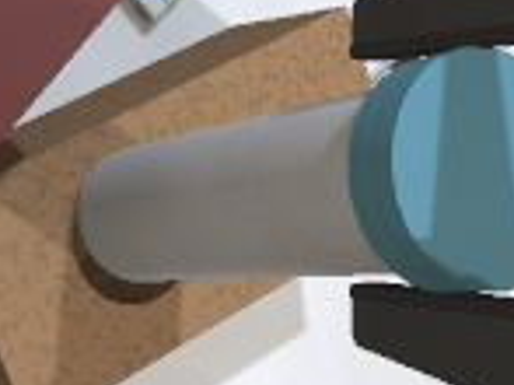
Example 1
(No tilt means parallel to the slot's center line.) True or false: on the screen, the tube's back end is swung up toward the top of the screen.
True
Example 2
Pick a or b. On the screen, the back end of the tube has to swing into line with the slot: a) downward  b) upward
a
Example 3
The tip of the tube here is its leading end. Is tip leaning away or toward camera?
away
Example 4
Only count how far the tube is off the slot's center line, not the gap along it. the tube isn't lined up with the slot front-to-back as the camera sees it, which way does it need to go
back, away from the camera
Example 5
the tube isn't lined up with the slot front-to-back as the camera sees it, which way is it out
forward, toward the camera
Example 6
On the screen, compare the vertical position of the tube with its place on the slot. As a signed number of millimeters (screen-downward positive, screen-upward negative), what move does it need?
+3 mm
